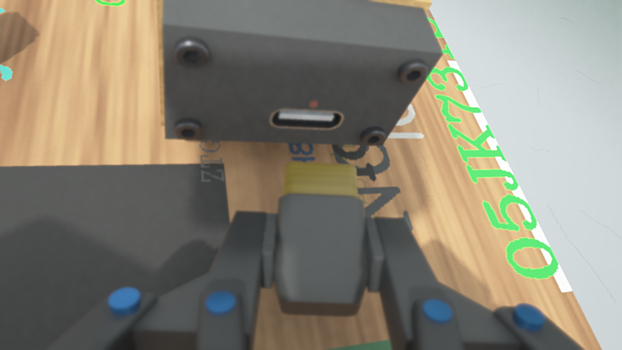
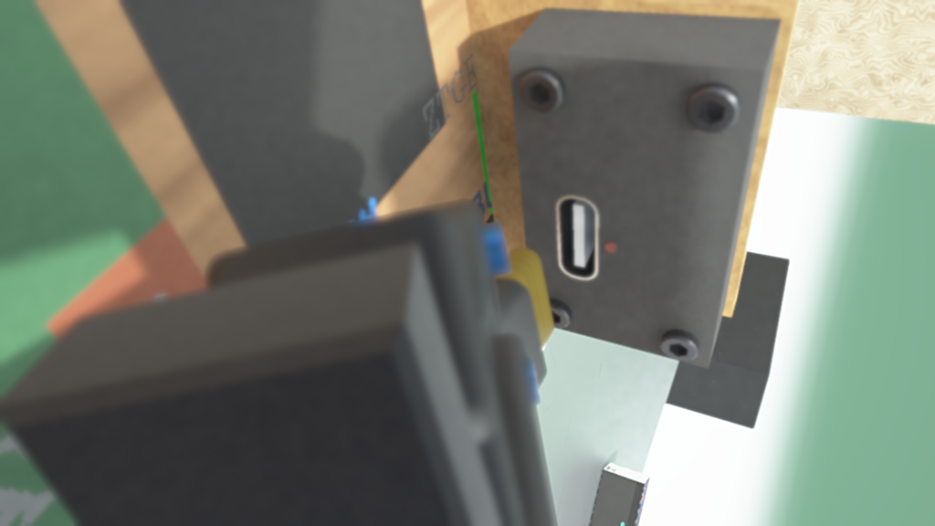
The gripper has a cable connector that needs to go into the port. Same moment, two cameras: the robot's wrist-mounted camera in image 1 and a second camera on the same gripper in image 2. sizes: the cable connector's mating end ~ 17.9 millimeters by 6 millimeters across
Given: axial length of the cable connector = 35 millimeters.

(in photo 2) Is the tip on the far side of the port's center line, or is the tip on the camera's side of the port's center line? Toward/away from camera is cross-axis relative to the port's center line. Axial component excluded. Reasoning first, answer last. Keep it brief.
Photo 2: tip at (531, 292), port at (577, 239)
Photo 1: tip at (320, 169), port at (307, 119)
Let g be the gap along the axis, d the offset away from photo 2's camera, and s the offset to the right in photo 2
s ≈ -2.7 mm
In photo 2 it looks 11.5 mm out along the axis: 0.7 g + 0.71 d + 0.01 s = 11.5
In photo 1 it looks 0.9 mm across the axis (right is positive): 0.72 d + 0.69 s = 0.9
Solving: g = 12.6 mm, d = 3.8 mm
Answer: Far side

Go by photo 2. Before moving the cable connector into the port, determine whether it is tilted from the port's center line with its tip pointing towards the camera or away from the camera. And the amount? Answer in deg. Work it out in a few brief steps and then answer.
Tip at (531, 292)
10 mm back along its center line: (508, 326)
If it were straight, that would be at (508, 334)
The difference has a component of 6.0 px towards the camera
At about 3.62 px/mm, that's 6.0 / 3.62 = 1.7 mm
Its back end leans asin(1.7 / 10) = 10° that way, so its tip points away from the camera
Answer: Away, 10°

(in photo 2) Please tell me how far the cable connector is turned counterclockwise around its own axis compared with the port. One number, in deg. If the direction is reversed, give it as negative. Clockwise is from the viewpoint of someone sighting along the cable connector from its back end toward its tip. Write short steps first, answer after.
Across its tip, its midline runs from (515, 291) to (548, 293)
Matched to the port, that would run from (515, 288) to (548, 296)
So it's rolled about 11° counterclockwise
Answer: +11

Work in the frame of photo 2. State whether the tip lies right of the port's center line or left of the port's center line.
Left
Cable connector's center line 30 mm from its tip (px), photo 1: (319, 286)
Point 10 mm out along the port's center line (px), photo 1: (313, 151)
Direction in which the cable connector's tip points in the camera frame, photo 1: [0.02, -0.83, 0.56]
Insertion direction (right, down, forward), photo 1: [-0.15, -0.84, 0.52]
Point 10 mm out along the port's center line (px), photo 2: (558, 276)
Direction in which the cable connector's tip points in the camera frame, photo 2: [0.46, -0.51, 0.73]
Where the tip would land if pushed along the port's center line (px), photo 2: (557, 245)
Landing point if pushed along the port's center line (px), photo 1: (312, 129)
